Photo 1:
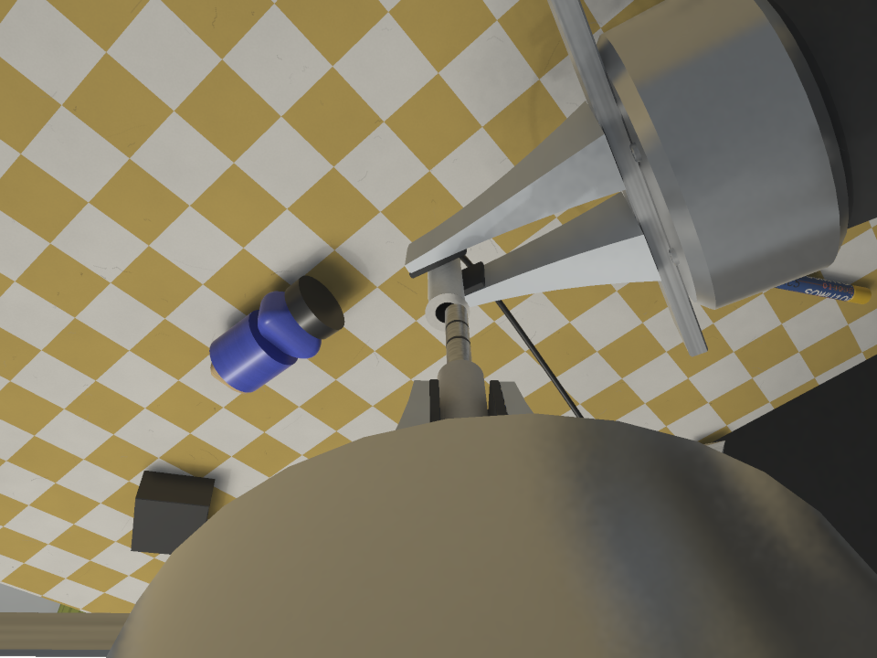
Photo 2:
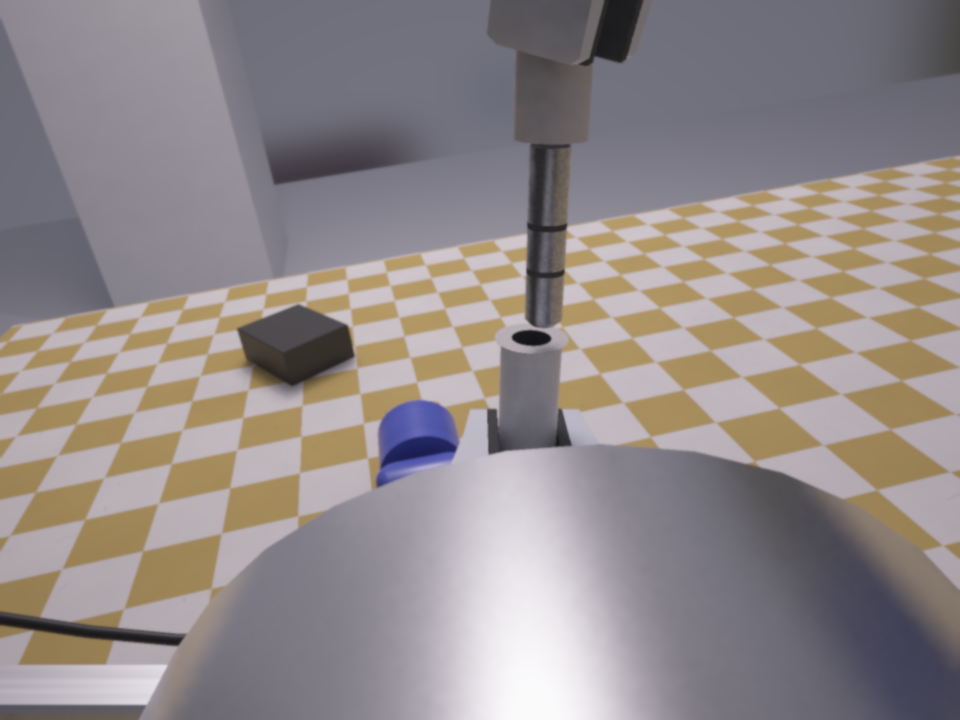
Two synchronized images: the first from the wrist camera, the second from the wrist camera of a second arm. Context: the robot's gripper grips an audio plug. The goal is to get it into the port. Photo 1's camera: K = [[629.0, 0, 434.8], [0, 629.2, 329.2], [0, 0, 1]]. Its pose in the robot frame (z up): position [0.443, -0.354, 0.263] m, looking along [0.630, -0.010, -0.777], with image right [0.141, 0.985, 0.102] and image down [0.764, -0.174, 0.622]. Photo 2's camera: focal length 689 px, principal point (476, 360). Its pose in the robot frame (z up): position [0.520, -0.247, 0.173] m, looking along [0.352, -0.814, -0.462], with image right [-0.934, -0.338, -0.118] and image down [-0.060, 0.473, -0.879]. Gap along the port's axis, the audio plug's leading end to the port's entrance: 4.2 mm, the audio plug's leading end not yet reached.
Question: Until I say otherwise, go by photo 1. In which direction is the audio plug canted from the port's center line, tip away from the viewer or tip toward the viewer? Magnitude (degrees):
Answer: 1° toward

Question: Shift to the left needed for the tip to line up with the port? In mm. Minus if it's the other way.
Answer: +2

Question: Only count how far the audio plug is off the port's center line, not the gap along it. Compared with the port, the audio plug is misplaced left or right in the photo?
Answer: Right

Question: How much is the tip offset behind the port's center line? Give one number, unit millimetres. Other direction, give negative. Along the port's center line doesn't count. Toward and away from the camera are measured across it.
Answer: -3

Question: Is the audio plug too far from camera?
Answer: No

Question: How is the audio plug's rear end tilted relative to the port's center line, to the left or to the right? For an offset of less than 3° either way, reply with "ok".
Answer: ok
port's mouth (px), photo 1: (447, 312)
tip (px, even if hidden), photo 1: (455, 311)
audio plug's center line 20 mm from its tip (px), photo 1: (458, 353)
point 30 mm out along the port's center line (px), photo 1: (451, 376)
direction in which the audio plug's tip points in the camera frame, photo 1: [-0.01, -0.56, 0.83]
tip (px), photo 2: (543, 323)
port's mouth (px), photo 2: (531, 338)
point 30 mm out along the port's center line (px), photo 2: (539, 164)
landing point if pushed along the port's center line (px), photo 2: (541, 346)
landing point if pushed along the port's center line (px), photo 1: (455, 303)

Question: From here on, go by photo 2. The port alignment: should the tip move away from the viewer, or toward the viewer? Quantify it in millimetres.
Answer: 3 mm away

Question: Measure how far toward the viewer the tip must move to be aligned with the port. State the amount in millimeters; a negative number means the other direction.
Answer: -3

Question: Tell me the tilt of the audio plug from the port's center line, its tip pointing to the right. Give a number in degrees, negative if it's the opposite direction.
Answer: +1

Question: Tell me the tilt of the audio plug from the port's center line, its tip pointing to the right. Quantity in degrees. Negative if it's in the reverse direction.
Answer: +1
